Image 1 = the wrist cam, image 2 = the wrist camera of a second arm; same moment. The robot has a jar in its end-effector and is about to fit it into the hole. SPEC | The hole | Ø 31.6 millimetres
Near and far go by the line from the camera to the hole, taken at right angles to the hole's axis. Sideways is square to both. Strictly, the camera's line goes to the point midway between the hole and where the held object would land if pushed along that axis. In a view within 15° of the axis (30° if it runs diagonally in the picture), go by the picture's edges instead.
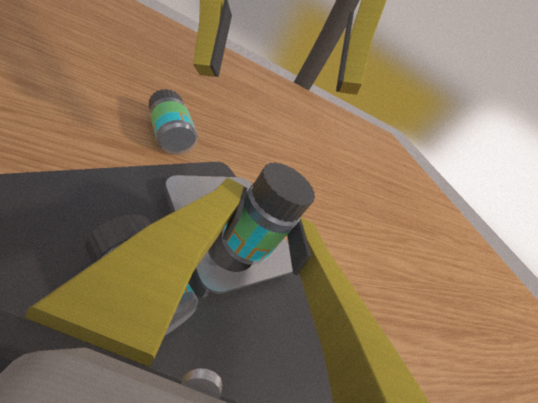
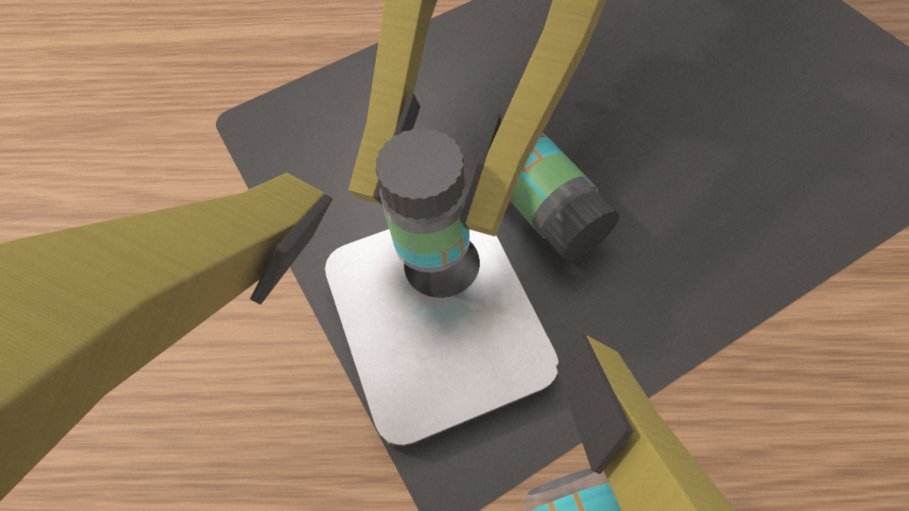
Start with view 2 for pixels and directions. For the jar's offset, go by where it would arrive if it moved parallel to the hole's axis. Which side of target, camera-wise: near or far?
Far.
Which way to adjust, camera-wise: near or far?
Near.
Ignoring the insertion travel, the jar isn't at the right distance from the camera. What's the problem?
It's too far from the camera.
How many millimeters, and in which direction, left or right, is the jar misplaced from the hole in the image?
2.5 mm, left
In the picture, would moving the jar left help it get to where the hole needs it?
No
